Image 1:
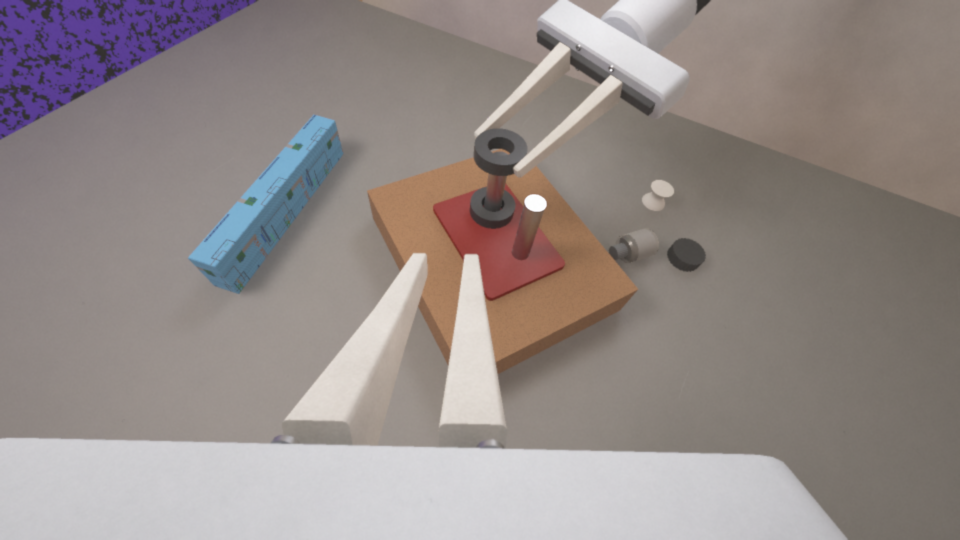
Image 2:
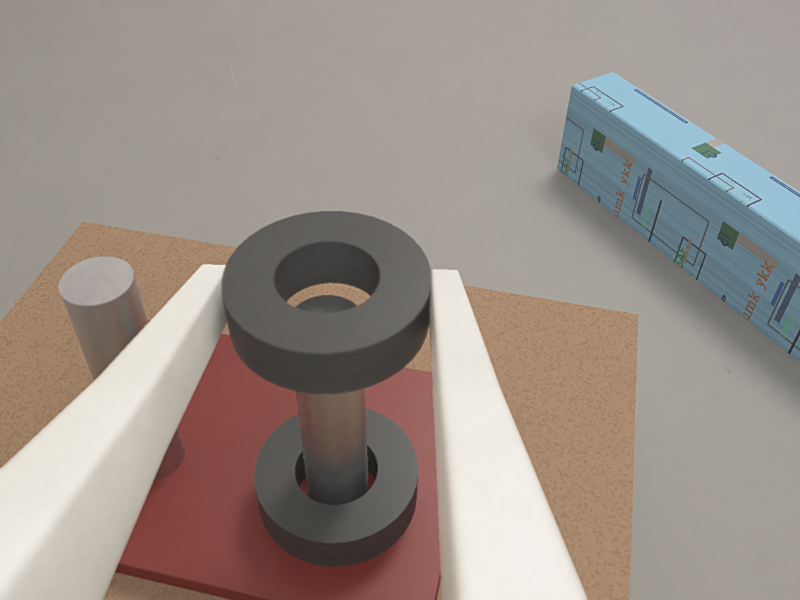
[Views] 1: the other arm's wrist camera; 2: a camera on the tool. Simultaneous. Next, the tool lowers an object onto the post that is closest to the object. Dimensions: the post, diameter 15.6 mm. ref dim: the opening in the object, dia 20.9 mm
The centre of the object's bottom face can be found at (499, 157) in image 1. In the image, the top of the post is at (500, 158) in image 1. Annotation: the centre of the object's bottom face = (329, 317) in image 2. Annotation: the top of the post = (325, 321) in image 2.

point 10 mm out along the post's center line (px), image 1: (502, 148)
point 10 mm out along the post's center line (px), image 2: (323, 285)
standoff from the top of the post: 0.2 mm
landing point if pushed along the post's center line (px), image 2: (330, 318)
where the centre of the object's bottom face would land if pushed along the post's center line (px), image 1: (499, 157)
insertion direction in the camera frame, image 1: [-0.09, 0.53, 0.84]
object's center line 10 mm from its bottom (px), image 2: (327, 282)

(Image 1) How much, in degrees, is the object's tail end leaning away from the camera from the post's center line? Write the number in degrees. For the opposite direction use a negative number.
0

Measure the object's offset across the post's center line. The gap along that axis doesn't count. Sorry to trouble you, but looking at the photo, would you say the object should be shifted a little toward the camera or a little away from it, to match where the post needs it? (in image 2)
toward

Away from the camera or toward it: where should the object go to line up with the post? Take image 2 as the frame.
Toward it
